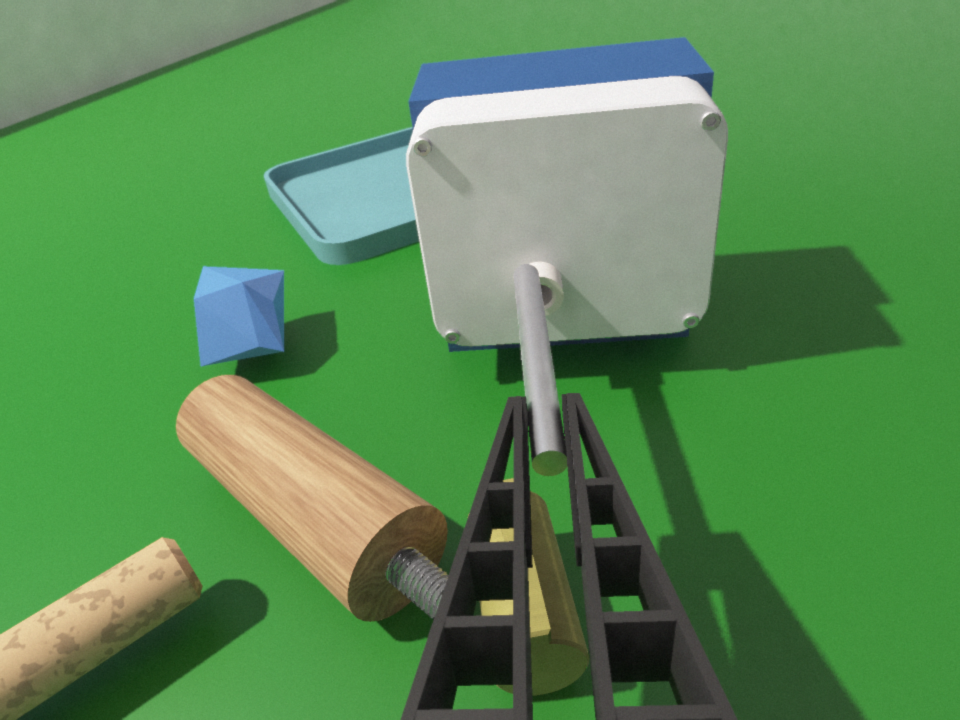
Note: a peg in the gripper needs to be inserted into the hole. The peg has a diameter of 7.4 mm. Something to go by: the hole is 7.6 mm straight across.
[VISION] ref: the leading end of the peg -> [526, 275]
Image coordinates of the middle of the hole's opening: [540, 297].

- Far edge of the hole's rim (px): [540, 307]
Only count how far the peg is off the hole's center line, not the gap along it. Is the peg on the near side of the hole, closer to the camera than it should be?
Yes
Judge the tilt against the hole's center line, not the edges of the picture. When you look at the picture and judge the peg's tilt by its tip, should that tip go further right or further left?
The tip should go further right.
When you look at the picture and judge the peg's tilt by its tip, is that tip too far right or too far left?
The tip is too far left.
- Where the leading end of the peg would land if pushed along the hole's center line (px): [526, 274]
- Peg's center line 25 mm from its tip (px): [532, 323]
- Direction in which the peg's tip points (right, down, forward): [-0.01, -0.60, 0.80]
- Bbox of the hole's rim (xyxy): [527, 286, 552, 307]
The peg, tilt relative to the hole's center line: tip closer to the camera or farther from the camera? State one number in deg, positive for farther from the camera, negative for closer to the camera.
0
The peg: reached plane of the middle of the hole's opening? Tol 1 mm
Yes
